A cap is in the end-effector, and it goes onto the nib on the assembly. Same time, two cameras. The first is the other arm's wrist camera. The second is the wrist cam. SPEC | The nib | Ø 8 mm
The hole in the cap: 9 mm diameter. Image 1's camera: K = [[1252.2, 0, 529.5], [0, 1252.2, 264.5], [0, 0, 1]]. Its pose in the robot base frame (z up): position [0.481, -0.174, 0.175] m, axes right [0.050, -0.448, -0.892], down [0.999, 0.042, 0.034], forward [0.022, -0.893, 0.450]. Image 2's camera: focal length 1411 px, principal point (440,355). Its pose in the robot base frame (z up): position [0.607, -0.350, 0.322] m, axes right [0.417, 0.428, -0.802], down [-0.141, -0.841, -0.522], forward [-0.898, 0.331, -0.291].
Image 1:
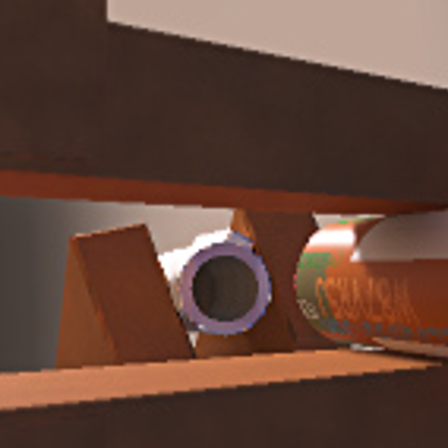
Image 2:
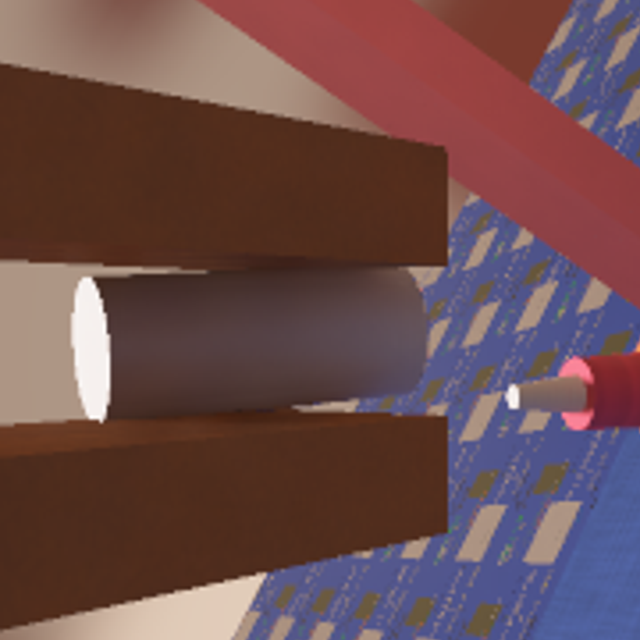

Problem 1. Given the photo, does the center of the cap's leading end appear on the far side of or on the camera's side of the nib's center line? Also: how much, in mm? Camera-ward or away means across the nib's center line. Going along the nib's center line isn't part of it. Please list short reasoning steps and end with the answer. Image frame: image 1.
Image 1: leading end at (225,288), nib at (303,280)
Image 2: leading end at (400,329), nib at (513,397)
Let g be the gap along the axis, d the offset away from image 1's camera, and s the offset downward in image 1
s ≈ 1.3 mm
In image 1 it looks 10.3 mm out along the axis: 0.33 g - 0.95 d + 0.01 s = 10.3
In image 2 it looks 10.2 mm out along the axis: 0.88 g - 0.08 d - 0.46 s = 10.2
Solving: g = 11.7 mm, d = -6.8 mm
Answer: 6.8 mm to the camera's side
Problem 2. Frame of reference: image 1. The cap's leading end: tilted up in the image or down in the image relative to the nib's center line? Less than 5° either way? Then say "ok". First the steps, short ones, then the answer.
Leading end at (225,288)
20 mm back along its center line: (193,290)
If it were straight, that would be at (188,286)
The difference has a component of 3.5 px down in the image
At about 6.74 px/mm, that's 3.5 / 6.74 = 0.5 mm
Its tail end leans asin(0.5 / 20) = 1° that way, so its leading end points up in the image
Answer: ok
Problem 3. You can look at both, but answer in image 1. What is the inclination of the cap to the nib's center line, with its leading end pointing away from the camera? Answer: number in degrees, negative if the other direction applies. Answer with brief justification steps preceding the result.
Leading end at (225,288)
20 mm back along its center line: (193,290)
If it were straight, that would be at (188,286)
The difference has a component of 5.6 px away from the camera
At about 6.76 px/mm, that's 5.6 / 6.76 = 0.8 mm
Its tail end leans asin(0.8 / 20) = 2° that way, so its leading end points towards the camera
Answer: -2
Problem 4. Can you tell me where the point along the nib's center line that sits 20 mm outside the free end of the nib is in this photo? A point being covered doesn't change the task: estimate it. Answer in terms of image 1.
(257,279)
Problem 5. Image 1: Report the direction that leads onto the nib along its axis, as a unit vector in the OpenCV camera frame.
[0.49, -0.01, -0.87]
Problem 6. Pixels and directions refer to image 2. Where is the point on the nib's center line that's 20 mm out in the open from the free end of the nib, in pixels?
(320,408)
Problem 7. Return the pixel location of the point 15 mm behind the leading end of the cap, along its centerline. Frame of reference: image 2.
(249,339)
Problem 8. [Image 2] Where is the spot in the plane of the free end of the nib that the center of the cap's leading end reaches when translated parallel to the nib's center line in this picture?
(509,325)
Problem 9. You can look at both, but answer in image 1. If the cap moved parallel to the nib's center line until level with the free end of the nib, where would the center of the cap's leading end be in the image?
(251,289)
